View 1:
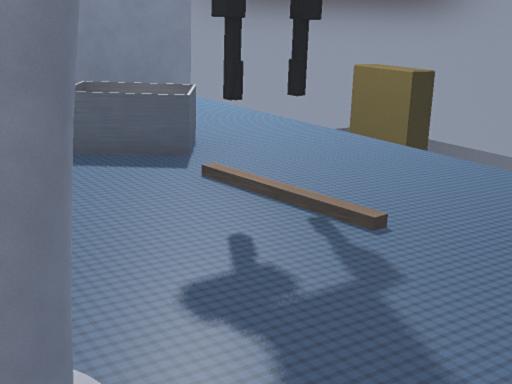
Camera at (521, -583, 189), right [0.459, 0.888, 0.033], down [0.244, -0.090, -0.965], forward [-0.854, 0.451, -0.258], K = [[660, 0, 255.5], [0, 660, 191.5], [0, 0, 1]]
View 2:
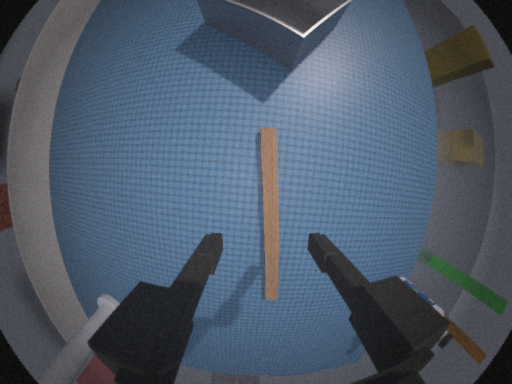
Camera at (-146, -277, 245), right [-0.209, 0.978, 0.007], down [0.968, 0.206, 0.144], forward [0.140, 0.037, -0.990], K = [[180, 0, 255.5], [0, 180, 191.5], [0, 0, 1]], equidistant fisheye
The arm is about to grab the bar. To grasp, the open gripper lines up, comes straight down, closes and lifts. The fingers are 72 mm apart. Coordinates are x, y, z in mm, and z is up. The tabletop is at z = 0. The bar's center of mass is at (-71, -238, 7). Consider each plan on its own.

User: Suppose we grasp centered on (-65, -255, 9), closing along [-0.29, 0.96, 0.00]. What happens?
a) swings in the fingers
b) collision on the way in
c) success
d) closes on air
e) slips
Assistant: c

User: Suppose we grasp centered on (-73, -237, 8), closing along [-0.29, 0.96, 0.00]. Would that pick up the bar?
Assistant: Yes
